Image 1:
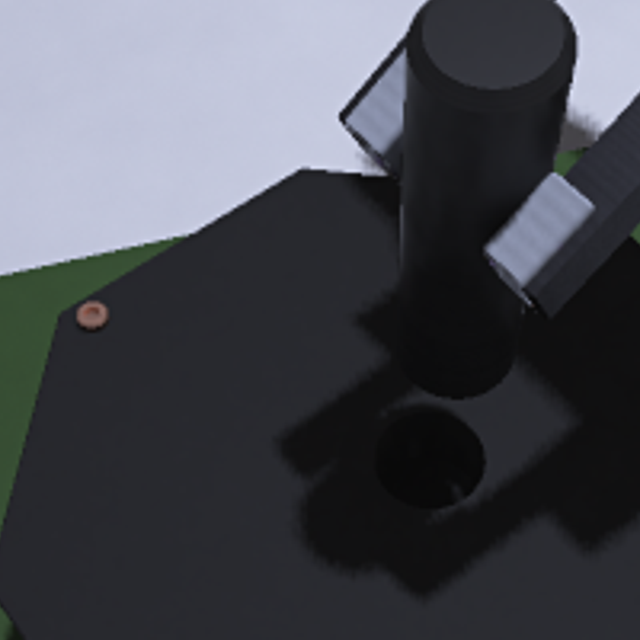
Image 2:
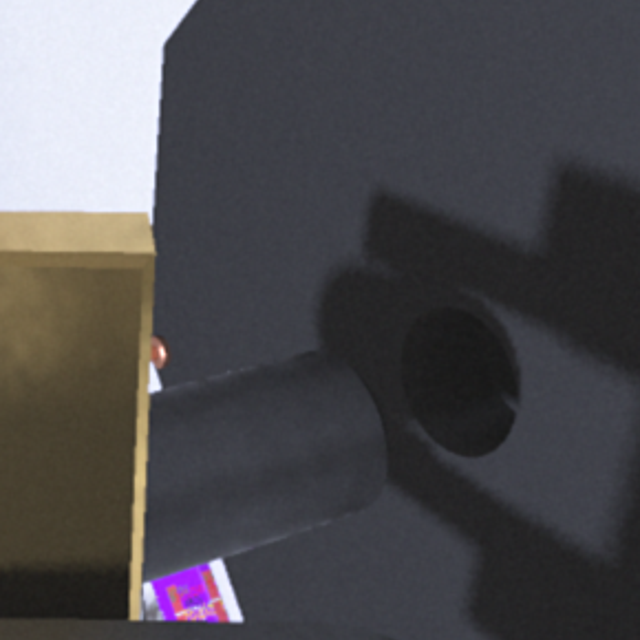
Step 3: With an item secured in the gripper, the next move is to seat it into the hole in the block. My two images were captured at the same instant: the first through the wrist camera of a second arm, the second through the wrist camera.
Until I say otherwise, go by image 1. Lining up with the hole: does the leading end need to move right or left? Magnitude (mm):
2.5 mm left
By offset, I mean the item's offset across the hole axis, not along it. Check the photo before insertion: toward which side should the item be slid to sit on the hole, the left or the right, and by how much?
The left, 2.5 mm
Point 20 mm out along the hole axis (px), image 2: (350, 412)
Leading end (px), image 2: (344, 427)
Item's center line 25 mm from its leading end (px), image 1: (465, 269)
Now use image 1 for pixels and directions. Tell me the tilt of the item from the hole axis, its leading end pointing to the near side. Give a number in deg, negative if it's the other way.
-3
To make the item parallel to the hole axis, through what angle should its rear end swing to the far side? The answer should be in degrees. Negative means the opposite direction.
3
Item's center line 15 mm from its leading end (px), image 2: (248, 456)
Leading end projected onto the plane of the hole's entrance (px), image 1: (445, 431)
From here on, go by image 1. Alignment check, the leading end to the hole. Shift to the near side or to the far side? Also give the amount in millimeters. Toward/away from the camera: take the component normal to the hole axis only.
7.0 mm to the near side
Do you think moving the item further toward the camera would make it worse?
No
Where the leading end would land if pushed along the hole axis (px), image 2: (494, 384)
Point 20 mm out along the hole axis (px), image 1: (435, 404)
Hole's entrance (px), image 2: (455, 382)
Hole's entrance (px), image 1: (429, 459)
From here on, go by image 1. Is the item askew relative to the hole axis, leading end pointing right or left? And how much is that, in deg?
0°
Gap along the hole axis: 27.1 mm
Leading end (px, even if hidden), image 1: (455, 352)
